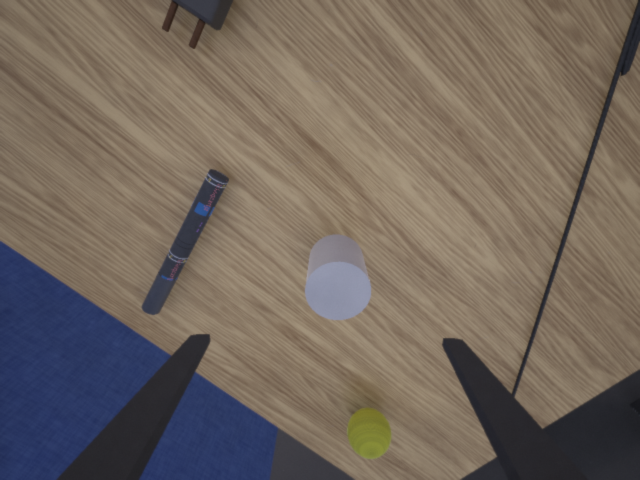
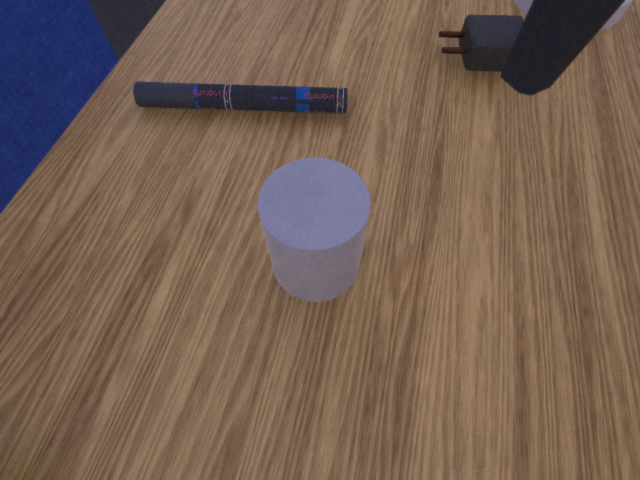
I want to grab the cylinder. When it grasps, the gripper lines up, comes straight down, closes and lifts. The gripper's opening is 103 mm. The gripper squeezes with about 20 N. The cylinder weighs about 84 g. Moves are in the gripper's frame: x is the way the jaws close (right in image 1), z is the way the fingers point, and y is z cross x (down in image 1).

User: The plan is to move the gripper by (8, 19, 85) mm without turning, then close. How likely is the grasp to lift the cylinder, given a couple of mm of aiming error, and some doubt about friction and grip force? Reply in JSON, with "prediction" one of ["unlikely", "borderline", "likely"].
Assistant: {"prediction": "likely"}

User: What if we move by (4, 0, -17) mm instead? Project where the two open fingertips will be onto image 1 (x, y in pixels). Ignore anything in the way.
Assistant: (206, 364) and (468, 369)

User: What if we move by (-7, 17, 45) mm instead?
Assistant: (228, 313) and (401, 316)

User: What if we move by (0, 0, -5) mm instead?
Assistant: (205, 345) and (446, 349)

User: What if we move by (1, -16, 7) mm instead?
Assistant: (214, 298) and (444, 301)
